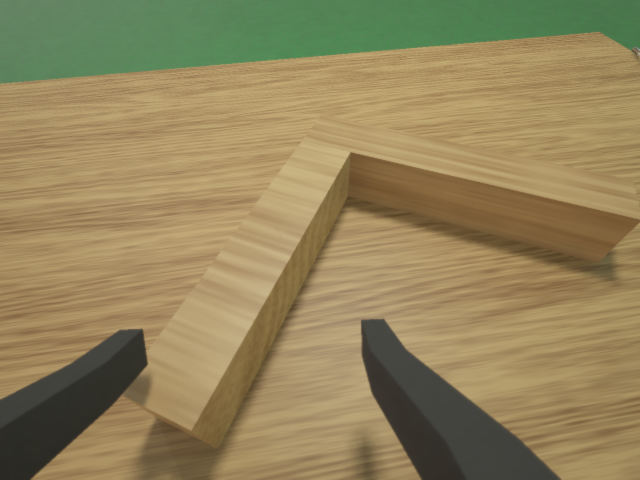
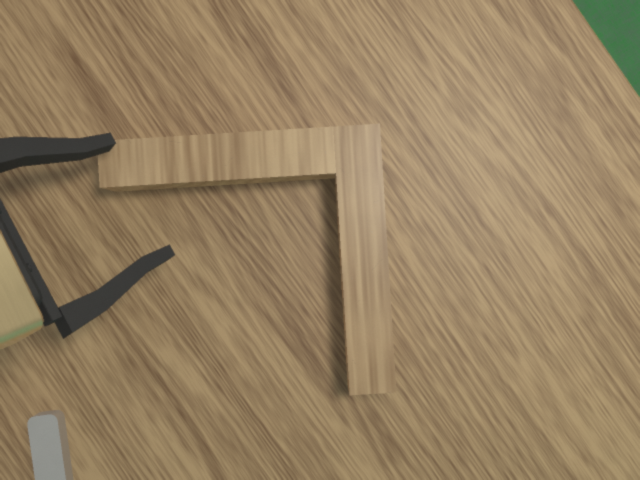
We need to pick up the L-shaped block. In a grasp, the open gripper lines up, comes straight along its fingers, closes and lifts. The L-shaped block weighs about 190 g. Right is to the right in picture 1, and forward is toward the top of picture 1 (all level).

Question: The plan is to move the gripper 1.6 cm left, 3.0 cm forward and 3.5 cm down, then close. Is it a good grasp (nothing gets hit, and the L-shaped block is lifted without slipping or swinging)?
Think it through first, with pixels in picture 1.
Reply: Open fingertips: (164, 313) and (316, 307)
Their height above the table: 1.1 cm
Way in: clear.
The fingers overlap it by 4.2 cm from their tips.
Width at the pads: 4.4 cm
Once gripped, the pads press on it head-on.
Weight: about 190 g
Center of mass: (372, 216)
The pads can hold that.
Answer: Yes
